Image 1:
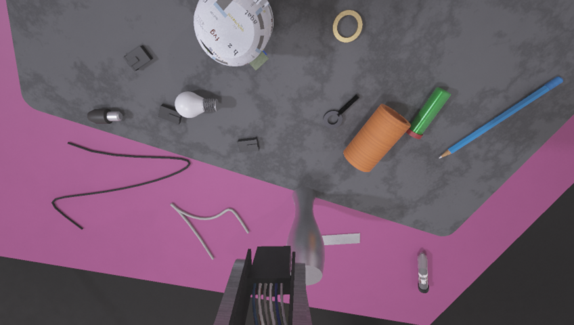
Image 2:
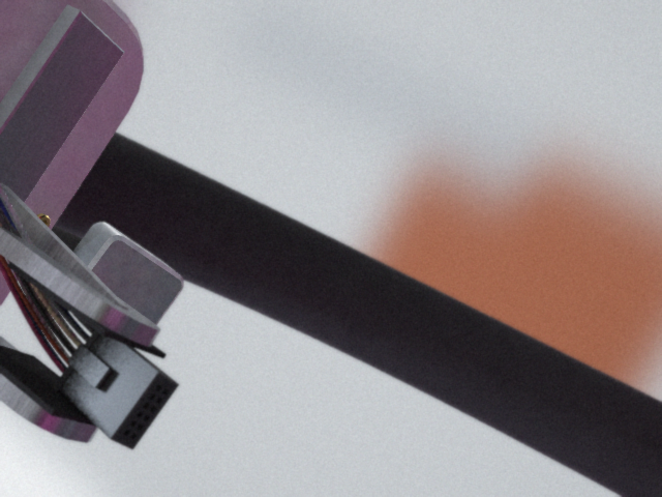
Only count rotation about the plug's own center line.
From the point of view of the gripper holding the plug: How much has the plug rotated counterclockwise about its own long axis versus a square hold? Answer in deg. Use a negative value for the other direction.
5

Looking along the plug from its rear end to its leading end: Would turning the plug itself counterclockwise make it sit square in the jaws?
no
